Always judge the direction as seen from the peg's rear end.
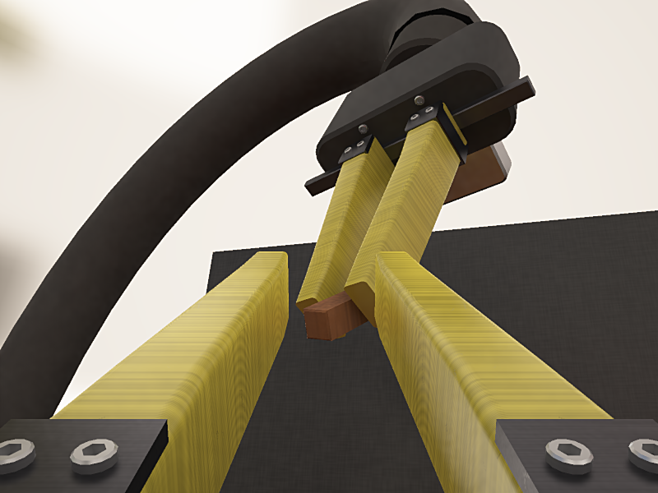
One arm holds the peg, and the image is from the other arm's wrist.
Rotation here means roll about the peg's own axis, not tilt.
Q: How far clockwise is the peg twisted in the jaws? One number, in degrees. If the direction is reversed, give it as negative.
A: -15
